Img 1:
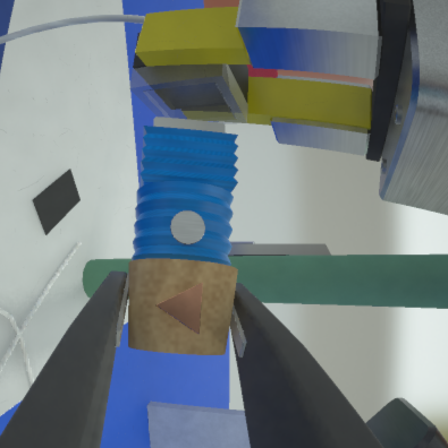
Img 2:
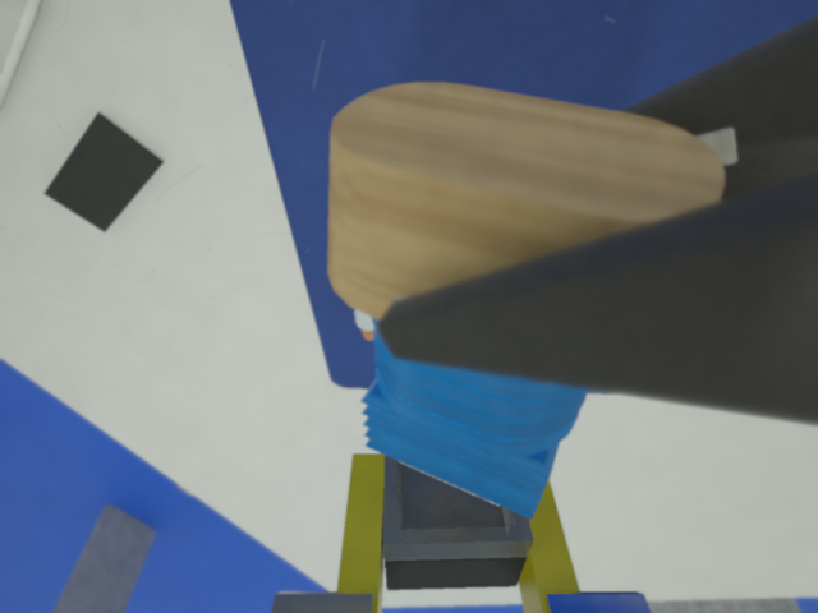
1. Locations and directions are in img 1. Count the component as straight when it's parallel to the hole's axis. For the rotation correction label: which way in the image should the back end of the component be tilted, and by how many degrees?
Left, 2.6°
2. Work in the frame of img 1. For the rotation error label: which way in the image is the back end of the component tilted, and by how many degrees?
Right, 2.6°
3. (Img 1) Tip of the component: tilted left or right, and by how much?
Left by 2.6°
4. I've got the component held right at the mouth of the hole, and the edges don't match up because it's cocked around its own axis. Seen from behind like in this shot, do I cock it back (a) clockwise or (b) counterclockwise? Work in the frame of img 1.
b
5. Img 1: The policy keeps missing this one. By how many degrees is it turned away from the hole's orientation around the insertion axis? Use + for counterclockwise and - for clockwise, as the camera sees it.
-26.9°
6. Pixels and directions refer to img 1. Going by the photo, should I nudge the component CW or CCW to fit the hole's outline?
Nudge it 26.9° CCW.
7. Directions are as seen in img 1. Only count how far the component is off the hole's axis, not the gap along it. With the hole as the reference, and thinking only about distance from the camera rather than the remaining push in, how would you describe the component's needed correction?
Further from the camera
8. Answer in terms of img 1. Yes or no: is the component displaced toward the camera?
Yes
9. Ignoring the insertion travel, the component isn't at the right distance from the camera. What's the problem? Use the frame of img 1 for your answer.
It's too close to the camera.
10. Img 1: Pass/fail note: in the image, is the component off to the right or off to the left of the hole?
Off to the left
